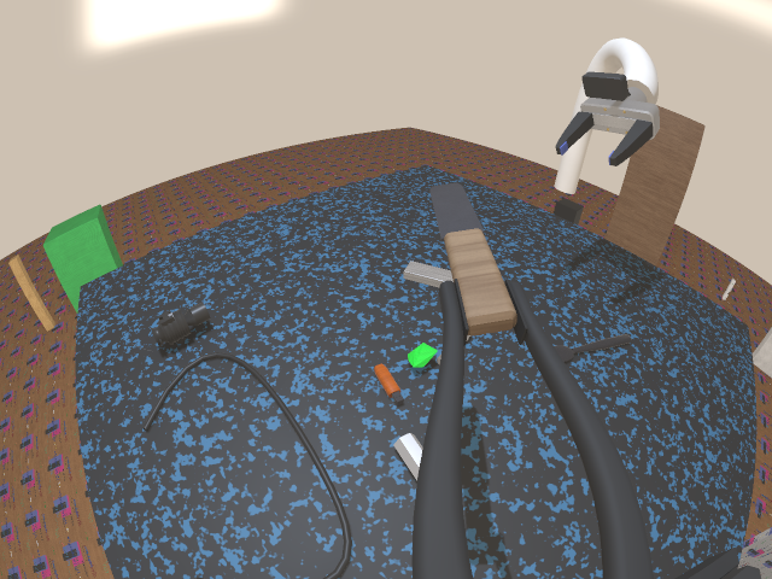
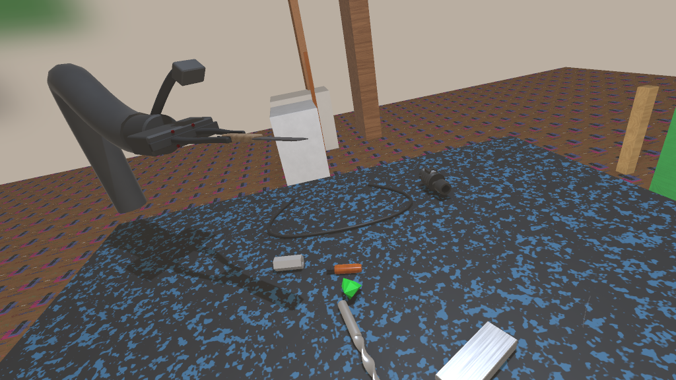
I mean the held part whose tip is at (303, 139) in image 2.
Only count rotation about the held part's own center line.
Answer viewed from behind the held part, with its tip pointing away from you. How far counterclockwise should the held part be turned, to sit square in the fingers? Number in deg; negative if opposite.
-12
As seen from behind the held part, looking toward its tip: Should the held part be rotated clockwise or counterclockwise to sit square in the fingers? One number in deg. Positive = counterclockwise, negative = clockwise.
-12
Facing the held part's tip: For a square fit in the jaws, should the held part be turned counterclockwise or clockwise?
counterclockwise
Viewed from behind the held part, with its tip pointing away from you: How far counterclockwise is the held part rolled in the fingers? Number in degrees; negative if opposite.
12
